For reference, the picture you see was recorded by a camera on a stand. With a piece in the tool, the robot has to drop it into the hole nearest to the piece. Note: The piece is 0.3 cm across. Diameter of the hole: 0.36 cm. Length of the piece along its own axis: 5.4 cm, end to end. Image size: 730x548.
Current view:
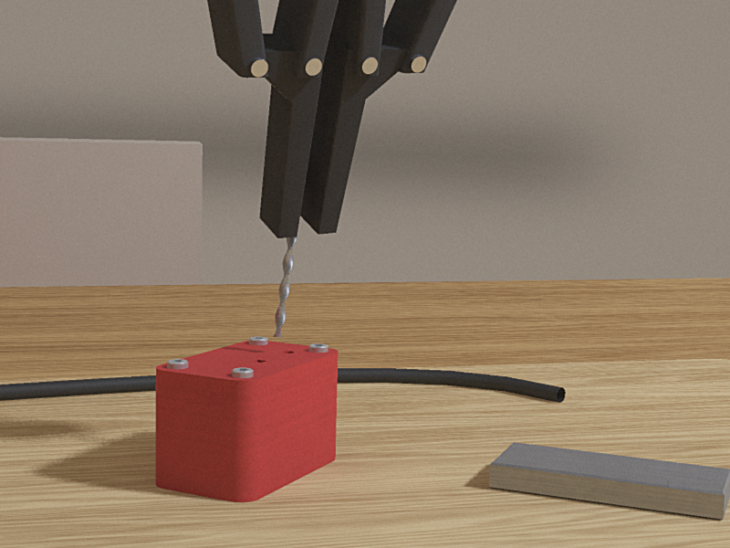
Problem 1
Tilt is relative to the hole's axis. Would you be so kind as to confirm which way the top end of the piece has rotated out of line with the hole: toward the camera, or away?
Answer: Away
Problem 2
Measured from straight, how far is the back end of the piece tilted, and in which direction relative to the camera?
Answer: 7°, away from the camera
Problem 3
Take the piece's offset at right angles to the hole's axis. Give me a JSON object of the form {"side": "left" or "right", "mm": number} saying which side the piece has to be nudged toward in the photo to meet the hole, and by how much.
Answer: {"side": "right", "mm": 3}
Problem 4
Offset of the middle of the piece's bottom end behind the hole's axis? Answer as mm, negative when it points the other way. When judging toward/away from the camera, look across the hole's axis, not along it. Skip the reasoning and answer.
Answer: -2
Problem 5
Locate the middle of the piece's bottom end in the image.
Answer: (277, 337)
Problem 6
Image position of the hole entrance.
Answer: (287, 352)
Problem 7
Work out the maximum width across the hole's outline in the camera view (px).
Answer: 13 px
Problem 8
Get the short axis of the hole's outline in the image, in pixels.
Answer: 2 px
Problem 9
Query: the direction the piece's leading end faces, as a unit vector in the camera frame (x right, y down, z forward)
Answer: [-0.14, 0.99, -0.01]
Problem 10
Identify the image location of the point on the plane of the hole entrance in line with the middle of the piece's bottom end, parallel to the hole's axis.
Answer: (277, 353)
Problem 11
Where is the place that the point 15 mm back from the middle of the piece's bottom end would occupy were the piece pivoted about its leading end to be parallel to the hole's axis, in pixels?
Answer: (278, 284)
